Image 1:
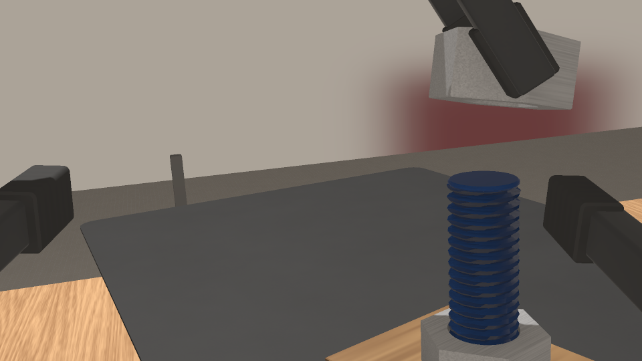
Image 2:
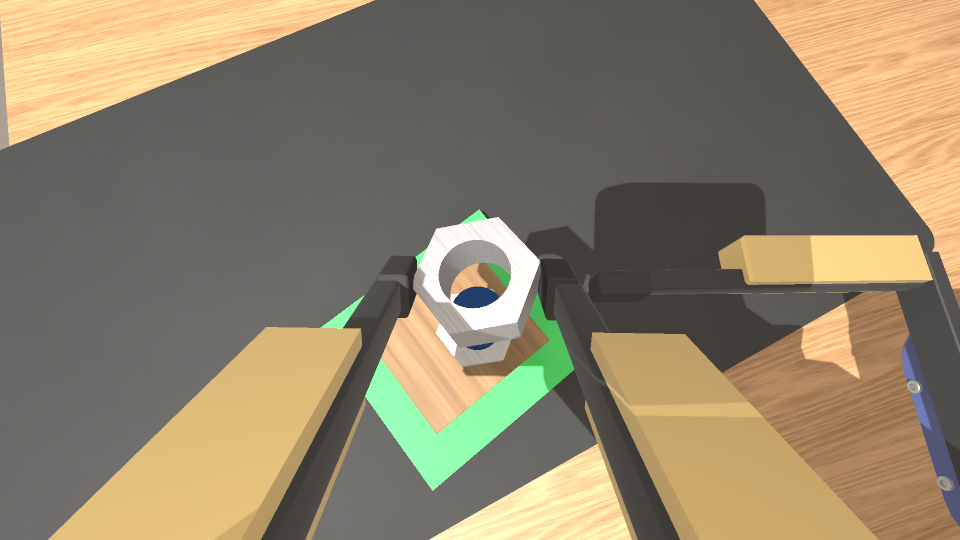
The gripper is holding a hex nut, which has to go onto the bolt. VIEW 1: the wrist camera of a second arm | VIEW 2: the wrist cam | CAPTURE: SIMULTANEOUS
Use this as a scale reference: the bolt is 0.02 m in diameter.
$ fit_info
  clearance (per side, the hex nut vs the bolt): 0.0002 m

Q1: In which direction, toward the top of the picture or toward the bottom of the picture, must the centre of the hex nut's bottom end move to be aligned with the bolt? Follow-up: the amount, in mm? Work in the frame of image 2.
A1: down, 3 mm
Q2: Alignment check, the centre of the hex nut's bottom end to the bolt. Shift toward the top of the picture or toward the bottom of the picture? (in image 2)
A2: down
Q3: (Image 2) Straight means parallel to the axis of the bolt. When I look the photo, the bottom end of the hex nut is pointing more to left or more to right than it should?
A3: right
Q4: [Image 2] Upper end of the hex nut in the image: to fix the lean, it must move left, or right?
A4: right
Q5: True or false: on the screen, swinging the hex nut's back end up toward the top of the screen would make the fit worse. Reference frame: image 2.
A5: True
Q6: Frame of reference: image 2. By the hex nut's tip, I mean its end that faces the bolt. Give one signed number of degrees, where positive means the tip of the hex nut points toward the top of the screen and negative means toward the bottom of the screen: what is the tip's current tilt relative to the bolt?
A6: -9
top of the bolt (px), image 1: (483, 178)
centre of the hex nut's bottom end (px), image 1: (497, 103)
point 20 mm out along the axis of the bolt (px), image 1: (483, 105)
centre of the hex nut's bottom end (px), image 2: (482, 292)
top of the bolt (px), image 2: (477, 312)
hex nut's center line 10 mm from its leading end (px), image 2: (478, 281)
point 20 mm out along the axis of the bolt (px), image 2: (477, 303)
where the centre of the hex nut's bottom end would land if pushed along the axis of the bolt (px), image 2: (481, 303)
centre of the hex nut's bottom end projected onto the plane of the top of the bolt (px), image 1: (497, 178)
